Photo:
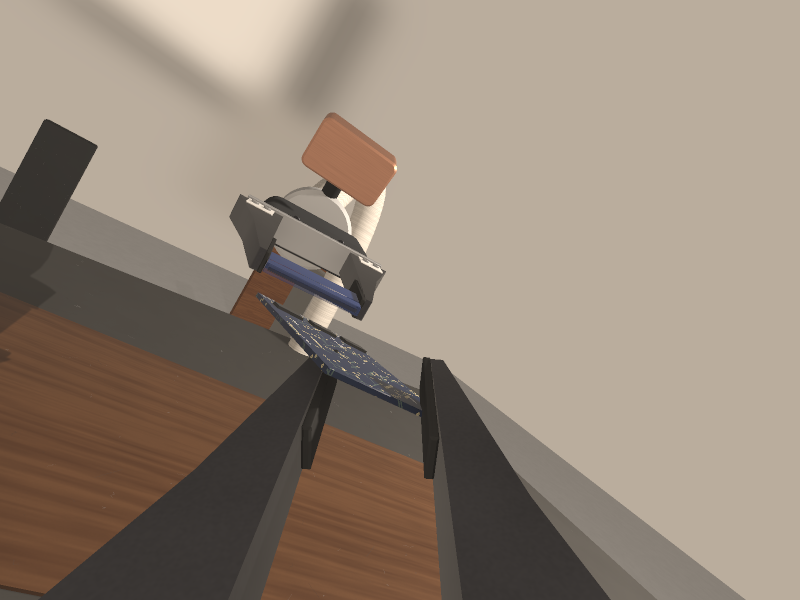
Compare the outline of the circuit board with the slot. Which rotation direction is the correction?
Counterclockwise

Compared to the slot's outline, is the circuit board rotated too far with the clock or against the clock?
with

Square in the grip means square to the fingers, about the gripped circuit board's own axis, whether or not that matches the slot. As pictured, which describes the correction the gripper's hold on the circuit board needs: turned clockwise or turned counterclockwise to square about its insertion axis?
It needs to be turned counterclockwise.

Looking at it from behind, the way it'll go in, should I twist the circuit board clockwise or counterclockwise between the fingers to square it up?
counterclockwise

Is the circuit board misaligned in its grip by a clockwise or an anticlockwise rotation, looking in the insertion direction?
Clockwise

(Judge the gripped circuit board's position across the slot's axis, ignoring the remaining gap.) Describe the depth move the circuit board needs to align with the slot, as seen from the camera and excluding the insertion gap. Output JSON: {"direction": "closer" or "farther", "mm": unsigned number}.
{"direction": "closer", "mm": 2.3}

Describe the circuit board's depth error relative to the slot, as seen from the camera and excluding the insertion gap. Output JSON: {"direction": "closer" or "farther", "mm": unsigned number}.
{"direction": "farther", "mm": 2.3}

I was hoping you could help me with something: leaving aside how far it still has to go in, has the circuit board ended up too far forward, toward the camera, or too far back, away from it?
back

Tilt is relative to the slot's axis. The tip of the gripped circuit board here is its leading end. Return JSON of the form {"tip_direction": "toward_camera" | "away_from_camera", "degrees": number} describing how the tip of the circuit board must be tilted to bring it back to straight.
{"tip_direction": "toward_camera", "degrees": 2}

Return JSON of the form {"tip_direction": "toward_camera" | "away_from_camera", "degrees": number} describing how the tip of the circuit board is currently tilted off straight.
{"tip_direction": "away_from_camera", "degrees": 2}

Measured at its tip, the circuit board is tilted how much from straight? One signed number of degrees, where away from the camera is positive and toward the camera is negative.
+2°

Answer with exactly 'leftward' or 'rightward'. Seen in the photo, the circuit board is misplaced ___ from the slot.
leftward

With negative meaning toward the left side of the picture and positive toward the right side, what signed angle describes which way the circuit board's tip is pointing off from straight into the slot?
-18°
